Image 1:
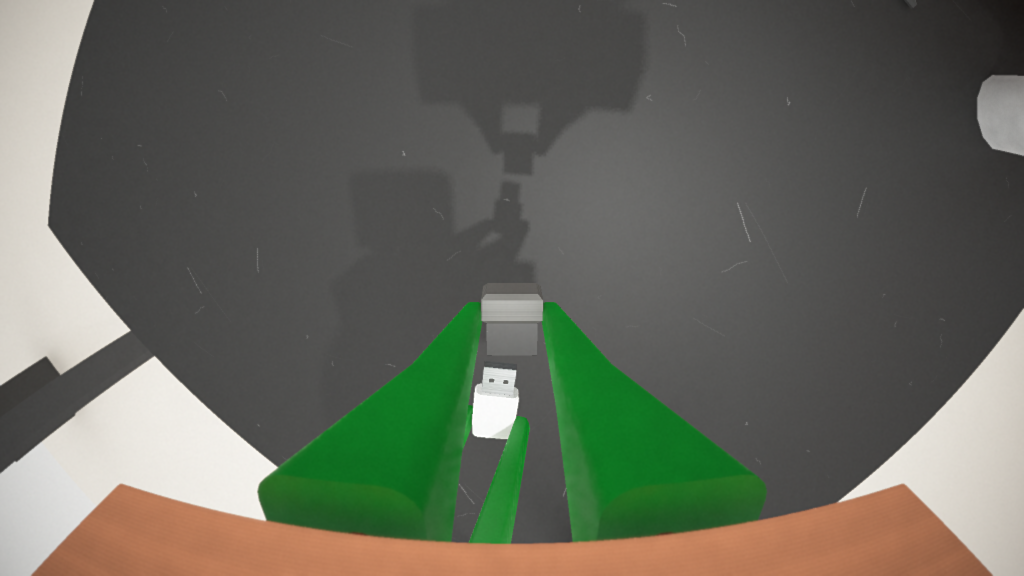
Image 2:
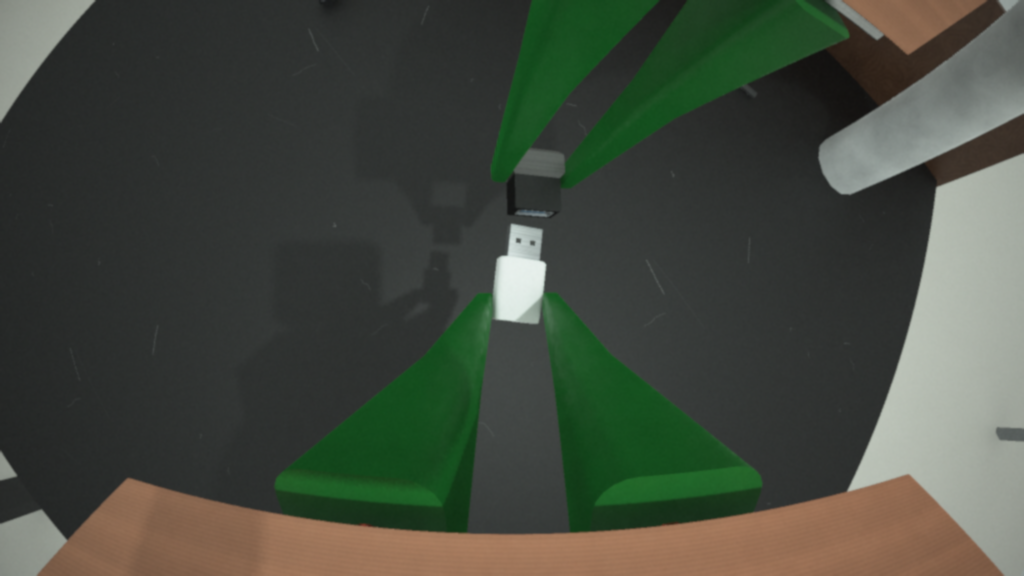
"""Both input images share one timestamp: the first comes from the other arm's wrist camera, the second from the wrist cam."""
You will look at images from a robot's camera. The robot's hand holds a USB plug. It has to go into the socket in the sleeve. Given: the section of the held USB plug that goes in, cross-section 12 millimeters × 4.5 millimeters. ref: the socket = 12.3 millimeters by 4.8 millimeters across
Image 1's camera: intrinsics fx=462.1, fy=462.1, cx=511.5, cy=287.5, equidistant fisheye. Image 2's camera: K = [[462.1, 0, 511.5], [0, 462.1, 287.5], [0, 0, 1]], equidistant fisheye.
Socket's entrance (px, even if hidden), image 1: [512, 349]
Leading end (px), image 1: [500, 365]
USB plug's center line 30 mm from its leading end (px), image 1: [492, 425]
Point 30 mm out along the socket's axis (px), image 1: [512, 414]
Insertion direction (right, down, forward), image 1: [0.00, -0.93, -0.37]
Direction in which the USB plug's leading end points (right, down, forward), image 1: [0.12, -0.90, -0.42]
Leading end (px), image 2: [525, 227]
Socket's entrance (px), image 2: [534, 213]
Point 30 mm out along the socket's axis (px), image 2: [536, 294]
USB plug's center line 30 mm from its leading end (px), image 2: [516, 310]
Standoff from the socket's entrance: 6.0 mm
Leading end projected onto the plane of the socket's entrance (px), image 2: [524, 211]
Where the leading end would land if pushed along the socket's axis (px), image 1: [500, 351]
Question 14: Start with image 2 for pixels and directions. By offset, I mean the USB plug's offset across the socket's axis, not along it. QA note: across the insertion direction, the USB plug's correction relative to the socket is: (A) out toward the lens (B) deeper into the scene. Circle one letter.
B
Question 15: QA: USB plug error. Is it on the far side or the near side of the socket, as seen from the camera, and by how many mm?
Near side, 2.9 mm
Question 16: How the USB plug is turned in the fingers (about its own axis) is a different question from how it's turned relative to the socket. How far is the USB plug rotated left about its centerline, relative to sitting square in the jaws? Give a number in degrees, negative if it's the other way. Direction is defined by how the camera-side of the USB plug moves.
-18
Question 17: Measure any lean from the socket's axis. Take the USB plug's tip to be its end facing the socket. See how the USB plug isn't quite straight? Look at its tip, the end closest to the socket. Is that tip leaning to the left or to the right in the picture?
Right
